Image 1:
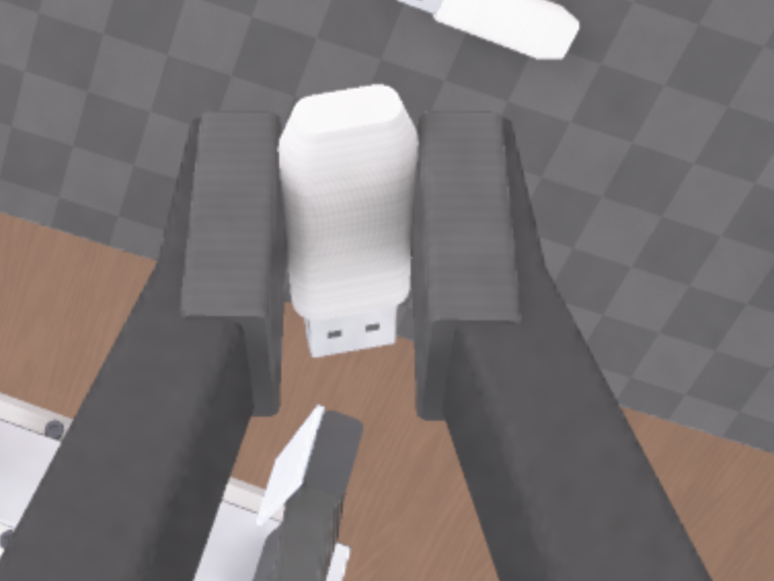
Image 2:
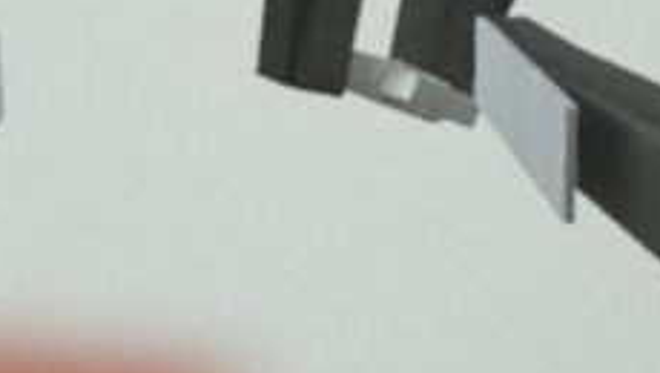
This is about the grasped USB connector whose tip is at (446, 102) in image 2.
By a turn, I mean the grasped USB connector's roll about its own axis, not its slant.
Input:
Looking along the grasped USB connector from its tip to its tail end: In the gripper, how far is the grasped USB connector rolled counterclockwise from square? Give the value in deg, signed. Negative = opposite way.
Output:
-12

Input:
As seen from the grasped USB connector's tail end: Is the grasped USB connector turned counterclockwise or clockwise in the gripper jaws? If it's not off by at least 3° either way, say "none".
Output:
counterclockwise

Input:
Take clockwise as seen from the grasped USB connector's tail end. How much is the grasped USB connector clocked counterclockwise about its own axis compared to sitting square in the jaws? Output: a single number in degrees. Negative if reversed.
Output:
12

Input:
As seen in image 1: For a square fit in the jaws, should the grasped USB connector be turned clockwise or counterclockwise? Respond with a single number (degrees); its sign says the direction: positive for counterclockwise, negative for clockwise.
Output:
-12
